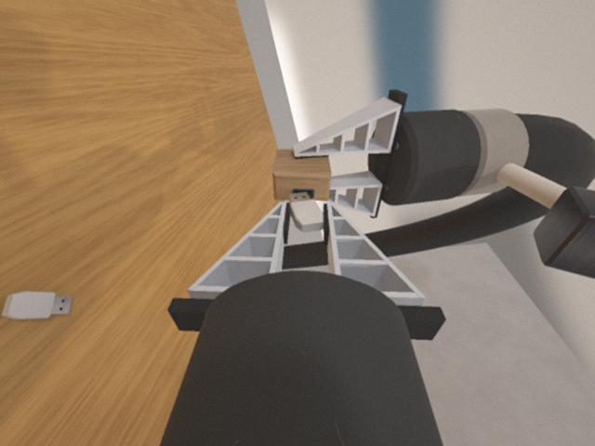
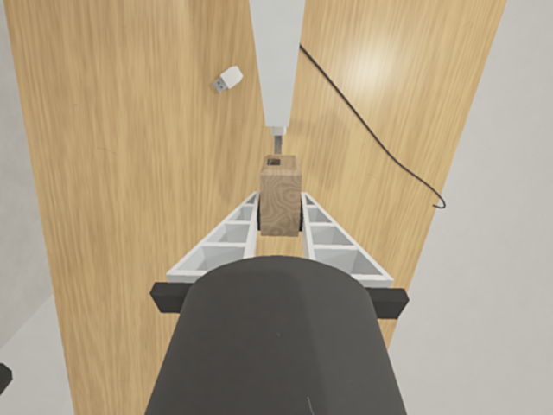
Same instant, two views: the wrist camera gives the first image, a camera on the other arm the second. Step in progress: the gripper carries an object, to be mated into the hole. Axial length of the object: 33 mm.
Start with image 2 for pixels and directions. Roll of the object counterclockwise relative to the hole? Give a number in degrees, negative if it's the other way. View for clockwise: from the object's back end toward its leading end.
-1
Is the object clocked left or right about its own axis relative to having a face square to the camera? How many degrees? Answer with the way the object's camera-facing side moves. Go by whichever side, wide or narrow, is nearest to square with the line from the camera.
left, 1 degree
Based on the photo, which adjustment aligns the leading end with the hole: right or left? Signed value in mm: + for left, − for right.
2.4
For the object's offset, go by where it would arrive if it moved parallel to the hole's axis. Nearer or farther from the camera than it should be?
farther
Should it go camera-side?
Yes.
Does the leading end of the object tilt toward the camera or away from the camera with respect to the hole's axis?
away
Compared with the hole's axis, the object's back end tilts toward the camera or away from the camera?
toward
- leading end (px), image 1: (297, 195)
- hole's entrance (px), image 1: (303, 193)
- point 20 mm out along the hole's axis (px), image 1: (303, 211)
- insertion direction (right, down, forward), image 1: [0.02, -0.62, 0.78]
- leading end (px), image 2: (278, 149)
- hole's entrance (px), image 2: (273, 162)
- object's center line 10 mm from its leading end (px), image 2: (278, 132)
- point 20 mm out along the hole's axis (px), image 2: (274, 125)
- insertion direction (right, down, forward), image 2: [-0.01, 0.90, 0.43]
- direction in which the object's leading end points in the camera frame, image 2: [-0.02, 0.75, 0.66]
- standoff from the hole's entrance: 6.3 mm
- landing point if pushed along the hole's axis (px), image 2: (278, 160)
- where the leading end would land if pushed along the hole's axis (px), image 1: (297, 190)
